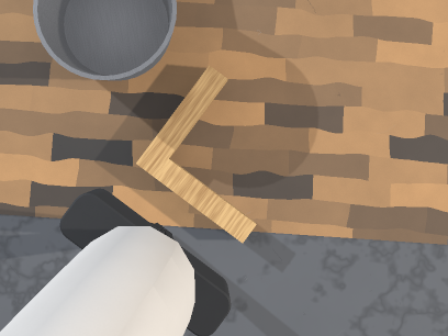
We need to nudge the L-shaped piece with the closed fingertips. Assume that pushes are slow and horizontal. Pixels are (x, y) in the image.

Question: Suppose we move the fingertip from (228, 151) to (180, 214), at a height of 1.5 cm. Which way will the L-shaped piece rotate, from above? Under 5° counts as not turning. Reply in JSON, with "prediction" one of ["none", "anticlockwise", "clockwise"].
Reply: {"prediction": "clockwise"}
